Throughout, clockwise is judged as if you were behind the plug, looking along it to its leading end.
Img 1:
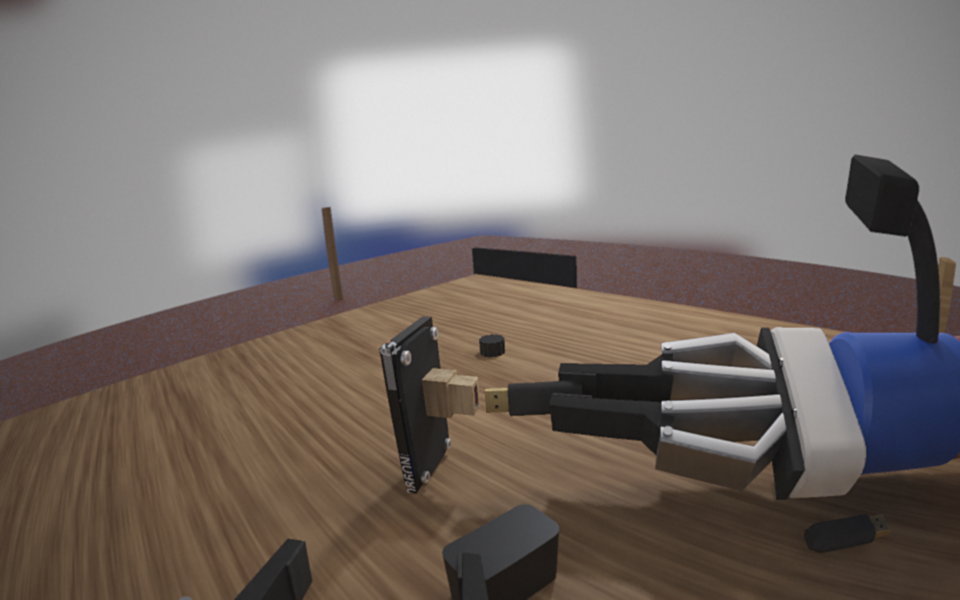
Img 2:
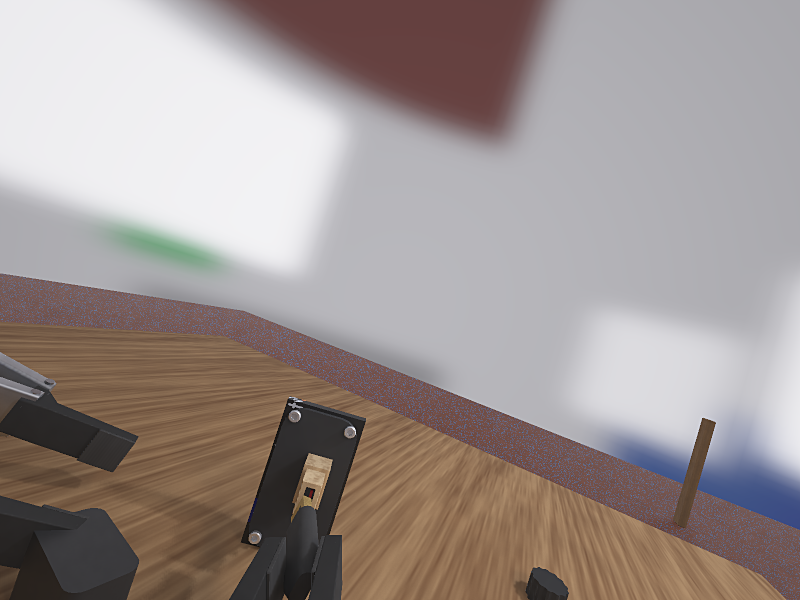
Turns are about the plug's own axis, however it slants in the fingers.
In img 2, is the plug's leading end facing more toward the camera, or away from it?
Away

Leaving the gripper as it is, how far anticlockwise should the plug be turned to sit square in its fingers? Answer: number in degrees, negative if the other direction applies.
31
